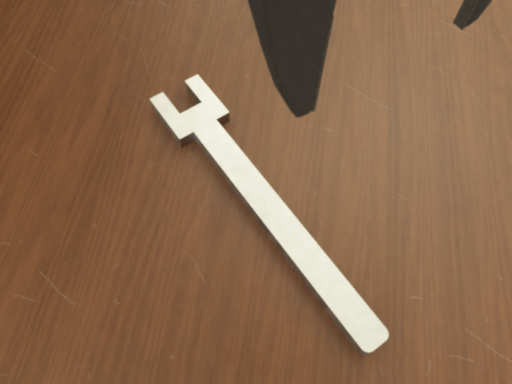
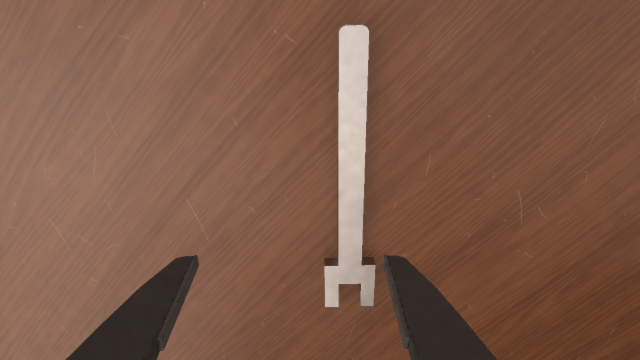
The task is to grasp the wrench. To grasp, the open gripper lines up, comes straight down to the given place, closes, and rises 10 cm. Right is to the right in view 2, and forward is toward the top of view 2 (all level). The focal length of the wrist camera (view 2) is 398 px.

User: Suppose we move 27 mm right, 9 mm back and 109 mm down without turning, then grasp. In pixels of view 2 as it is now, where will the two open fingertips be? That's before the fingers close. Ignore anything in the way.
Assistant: (292, 161) and (398, 161)

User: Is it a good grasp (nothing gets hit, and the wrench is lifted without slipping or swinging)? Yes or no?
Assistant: Yes

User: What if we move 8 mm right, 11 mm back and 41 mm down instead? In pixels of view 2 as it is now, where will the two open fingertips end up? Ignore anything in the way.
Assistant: (242, 224) and (384, 224)

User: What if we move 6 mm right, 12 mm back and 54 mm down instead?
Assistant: (243, 211) and (376, 211)

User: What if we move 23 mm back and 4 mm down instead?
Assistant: (209, 304) and (377, 303)

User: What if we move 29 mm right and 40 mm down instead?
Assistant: (287, 204) and (432, 204)

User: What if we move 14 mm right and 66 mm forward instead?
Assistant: (216, 65) and (447, 66)

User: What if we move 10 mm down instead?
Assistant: (205, 244) and (378, 243)

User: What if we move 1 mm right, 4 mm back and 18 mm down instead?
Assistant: (213, 240) and (377, 239)

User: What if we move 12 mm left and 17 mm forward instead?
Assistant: (154, 219) and (349, 219)
